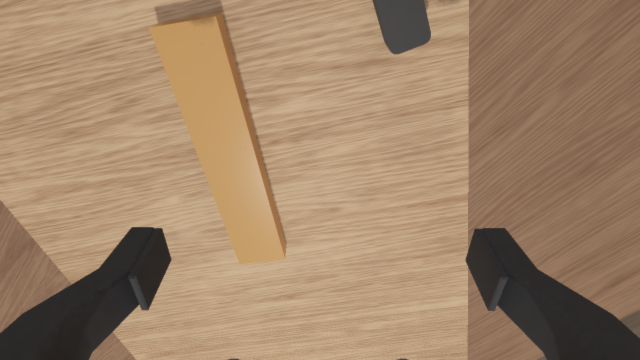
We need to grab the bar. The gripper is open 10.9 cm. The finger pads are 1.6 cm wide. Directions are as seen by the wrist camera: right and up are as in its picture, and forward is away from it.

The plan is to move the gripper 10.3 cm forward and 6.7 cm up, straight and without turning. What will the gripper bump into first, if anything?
The bar

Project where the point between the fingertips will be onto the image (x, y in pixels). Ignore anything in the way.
[318, 111]

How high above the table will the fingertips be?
-0.8 cm

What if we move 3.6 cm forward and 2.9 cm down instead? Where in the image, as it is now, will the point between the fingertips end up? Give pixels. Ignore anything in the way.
[318, 293]

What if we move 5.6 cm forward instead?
[319, 225]

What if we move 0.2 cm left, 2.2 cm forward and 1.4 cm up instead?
[314, 201]

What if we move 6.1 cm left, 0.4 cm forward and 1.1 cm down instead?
[153, 272]

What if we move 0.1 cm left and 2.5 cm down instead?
[316, 313]

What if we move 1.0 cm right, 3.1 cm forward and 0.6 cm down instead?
[342, 245]

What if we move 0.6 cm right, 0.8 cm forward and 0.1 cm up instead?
[335, 238]

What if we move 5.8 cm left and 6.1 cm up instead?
[159, 75]
